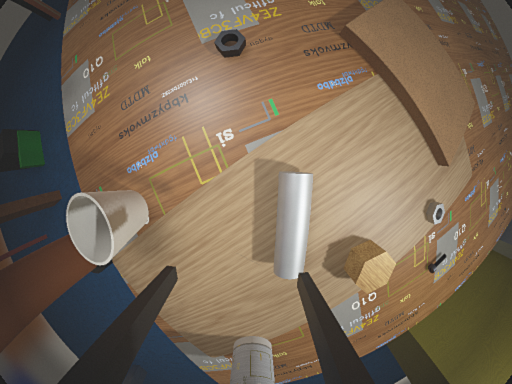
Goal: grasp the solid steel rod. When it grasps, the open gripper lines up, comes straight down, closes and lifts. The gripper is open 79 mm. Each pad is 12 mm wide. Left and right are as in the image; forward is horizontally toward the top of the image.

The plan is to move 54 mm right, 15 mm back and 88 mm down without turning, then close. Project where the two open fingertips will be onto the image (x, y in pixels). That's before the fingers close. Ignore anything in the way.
(257, 242) and (327, 241)

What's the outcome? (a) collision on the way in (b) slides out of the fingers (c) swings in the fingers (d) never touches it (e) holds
b
